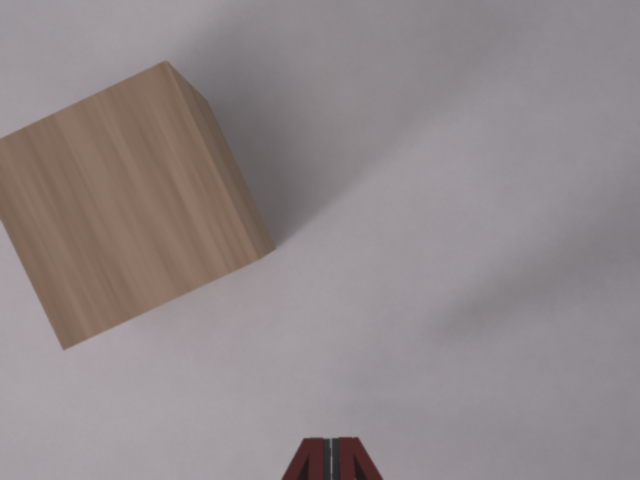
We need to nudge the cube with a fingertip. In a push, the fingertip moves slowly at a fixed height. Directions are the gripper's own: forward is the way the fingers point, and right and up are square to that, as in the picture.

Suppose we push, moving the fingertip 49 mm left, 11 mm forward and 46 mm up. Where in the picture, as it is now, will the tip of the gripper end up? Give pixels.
(124, 253)

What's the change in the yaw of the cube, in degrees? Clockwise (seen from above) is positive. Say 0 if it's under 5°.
27
